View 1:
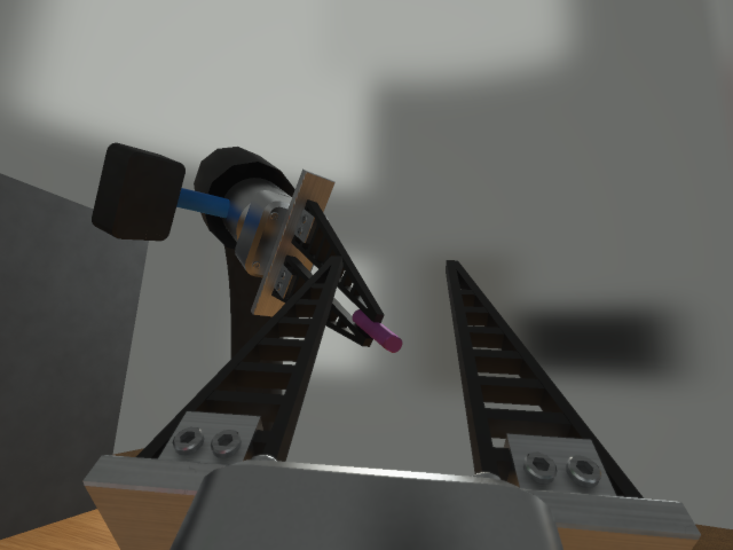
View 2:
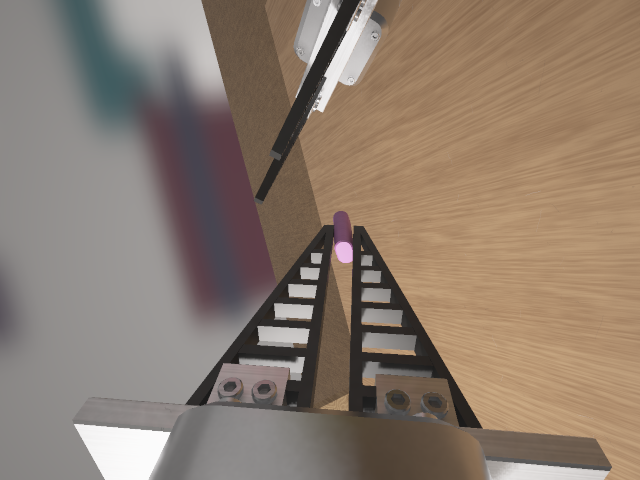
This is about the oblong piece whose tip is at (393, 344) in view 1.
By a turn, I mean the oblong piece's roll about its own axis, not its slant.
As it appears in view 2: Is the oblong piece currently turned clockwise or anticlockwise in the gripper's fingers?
anticlockwise

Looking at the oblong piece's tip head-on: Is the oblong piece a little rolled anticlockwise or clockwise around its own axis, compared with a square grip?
clockwise
